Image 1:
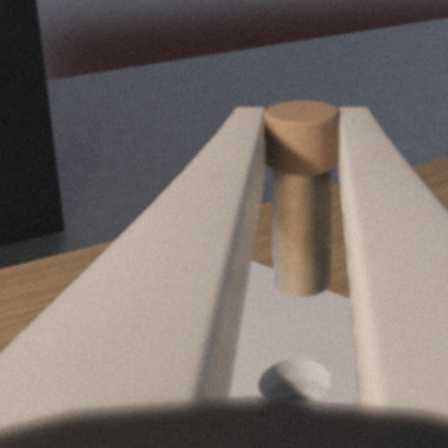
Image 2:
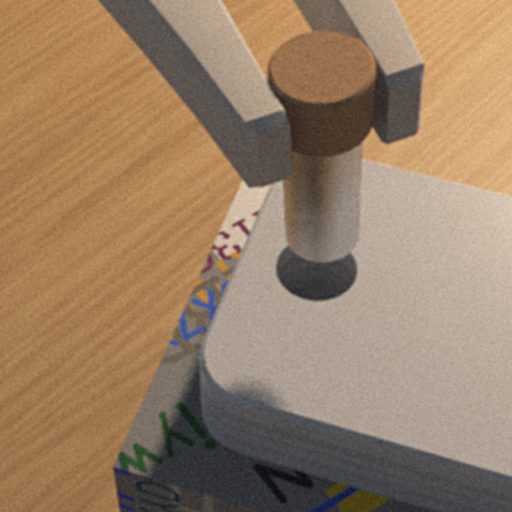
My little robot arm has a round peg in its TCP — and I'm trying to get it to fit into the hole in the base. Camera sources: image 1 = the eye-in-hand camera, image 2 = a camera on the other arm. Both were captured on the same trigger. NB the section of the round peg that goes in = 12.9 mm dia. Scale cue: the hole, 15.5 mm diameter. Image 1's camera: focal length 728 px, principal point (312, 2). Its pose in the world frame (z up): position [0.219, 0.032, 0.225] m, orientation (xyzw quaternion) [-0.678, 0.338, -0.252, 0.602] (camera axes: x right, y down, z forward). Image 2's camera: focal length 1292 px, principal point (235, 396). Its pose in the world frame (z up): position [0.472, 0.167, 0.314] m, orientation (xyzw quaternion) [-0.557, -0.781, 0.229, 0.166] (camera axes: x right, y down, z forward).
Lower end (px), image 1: (302, 280)
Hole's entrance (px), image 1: (294, 381)
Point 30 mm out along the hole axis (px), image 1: (284, 251)
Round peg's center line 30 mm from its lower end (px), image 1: (302, 150)
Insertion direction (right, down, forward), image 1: [0.07, 0.99, 0.15]
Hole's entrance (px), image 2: (316, 268)
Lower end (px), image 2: (322, 232)
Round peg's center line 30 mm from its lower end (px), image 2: (321, 108)
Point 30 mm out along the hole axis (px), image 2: (326, 157)
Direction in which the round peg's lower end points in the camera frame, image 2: [0.06, 0.53, 0.85]
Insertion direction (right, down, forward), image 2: [0.00, 0.54, 0.84]
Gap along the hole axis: 19 mm
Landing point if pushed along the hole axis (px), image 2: (316, 300)
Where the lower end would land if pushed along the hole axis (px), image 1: (308, 360)
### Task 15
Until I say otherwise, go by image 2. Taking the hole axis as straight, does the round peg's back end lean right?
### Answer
No
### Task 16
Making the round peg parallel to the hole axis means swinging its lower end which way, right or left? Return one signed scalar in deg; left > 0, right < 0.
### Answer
3.6
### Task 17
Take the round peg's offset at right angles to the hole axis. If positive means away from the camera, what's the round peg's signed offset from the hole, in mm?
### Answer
-7 mm
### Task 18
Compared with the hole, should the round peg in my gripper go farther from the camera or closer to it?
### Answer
It should go farther from the camera.
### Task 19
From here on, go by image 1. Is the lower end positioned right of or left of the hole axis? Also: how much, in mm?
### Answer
Right, 3 mm
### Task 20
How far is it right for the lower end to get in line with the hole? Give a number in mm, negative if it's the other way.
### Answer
-3
